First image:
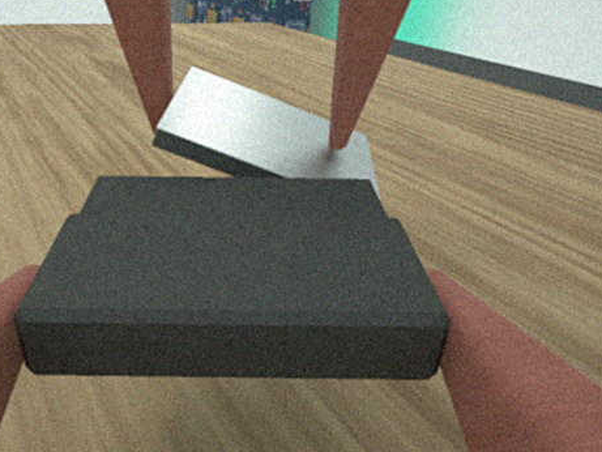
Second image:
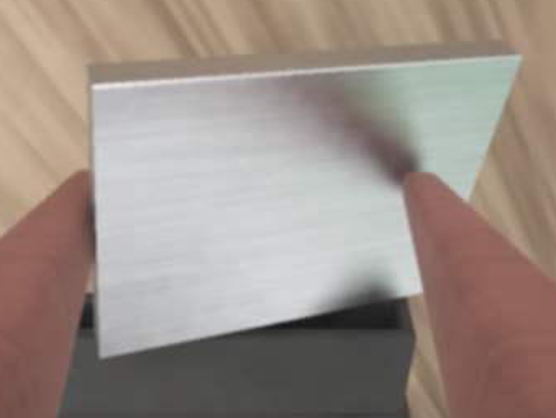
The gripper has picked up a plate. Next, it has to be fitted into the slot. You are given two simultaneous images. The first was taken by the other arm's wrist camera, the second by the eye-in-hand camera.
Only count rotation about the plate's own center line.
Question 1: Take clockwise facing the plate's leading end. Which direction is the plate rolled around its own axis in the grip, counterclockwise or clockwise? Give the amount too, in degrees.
19.3° clockwise

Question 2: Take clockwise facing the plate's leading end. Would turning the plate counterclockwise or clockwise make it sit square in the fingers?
Counterclockwise
